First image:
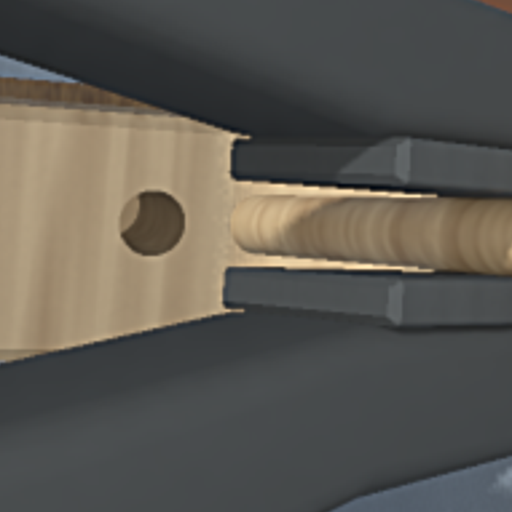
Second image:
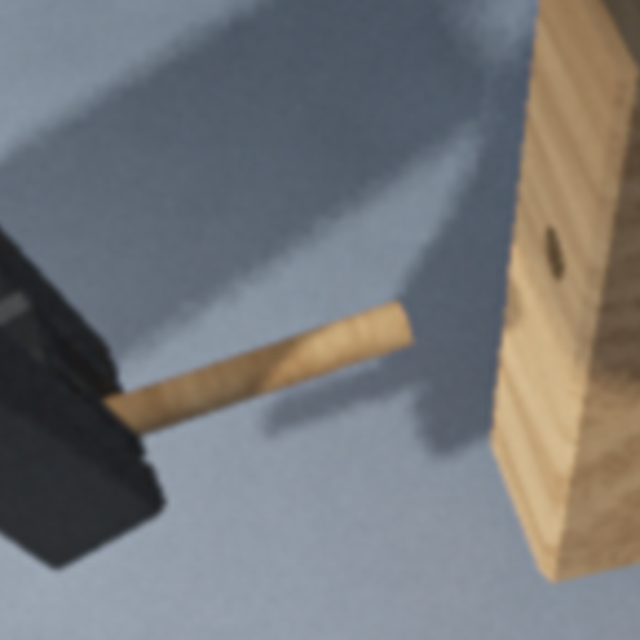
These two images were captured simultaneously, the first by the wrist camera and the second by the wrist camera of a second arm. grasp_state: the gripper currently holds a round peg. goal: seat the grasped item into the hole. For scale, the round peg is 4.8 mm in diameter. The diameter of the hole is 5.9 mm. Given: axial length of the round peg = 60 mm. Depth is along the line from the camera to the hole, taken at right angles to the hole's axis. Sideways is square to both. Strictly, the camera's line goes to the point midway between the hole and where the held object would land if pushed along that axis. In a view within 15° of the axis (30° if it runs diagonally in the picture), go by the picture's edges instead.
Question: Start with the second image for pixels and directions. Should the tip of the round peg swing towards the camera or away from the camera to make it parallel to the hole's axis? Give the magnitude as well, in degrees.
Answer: 1.3 deg away

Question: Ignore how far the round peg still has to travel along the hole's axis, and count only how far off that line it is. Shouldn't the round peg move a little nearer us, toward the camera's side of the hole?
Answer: Yes

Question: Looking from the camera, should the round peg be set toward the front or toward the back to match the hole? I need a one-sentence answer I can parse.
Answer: It should be set toward the front.

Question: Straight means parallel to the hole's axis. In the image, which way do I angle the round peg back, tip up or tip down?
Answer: Tip down

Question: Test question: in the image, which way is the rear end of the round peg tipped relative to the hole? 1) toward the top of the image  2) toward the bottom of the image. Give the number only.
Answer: 2

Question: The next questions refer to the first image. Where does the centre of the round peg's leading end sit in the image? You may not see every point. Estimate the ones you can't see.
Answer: (258, 224)

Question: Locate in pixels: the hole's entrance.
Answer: (152, 223)

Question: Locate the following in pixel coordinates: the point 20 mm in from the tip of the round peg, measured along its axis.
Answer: (381, 230)

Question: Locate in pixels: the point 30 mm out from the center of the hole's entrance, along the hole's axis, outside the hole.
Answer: (264, 268)

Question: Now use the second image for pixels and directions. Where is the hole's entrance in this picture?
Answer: (554, 254)

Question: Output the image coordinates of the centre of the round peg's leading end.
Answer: (403, 322)

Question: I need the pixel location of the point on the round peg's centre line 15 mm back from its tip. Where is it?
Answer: (263, 370)

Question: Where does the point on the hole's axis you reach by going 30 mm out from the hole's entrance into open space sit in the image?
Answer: (266, 309)

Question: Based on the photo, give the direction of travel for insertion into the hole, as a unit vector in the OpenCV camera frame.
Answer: [0.96, -0.20, 0.21]

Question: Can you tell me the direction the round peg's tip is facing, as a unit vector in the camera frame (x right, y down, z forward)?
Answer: [0.93, -0.33, 0.18]

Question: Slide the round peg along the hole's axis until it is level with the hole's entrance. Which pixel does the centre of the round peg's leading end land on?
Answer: (556, 292)

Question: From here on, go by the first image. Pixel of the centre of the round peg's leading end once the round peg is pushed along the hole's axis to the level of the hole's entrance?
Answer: (198, 204)

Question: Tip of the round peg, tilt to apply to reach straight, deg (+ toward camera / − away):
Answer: -4.2°
